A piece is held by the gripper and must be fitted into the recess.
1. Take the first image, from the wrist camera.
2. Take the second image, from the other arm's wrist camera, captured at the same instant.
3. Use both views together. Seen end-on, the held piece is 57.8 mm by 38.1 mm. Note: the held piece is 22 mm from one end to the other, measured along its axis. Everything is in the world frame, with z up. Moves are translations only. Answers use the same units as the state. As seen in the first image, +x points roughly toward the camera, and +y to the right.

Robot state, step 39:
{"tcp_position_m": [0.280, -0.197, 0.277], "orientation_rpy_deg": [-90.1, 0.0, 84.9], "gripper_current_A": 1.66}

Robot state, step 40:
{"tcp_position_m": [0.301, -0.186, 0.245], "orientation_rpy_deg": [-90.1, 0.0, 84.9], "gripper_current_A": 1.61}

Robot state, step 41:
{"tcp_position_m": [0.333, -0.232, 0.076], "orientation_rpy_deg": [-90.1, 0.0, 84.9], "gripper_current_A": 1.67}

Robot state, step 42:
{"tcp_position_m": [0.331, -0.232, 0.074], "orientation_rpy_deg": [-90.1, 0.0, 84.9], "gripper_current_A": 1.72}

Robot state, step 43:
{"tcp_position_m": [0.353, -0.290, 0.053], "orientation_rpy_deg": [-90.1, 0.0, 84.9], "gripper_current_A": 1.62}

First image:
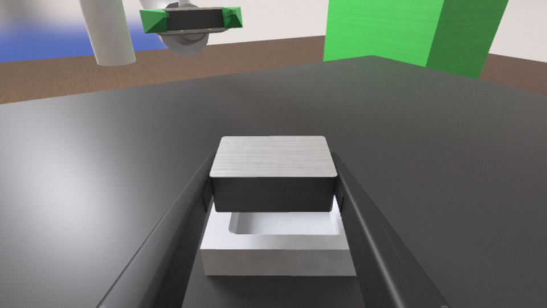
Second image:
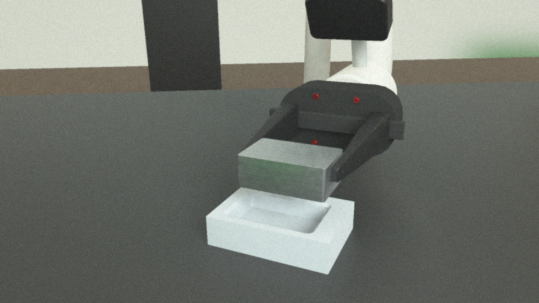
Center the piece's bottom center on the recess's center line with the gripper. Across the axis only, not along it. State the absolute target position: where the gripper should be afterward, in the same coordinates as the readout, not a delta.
[0.349, -0.283, 0.053]
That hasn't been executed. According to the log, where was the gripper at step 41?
[0.333, -0.232, 0.076]
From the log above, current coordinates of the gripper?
[0.353, -0.290, 0.053]
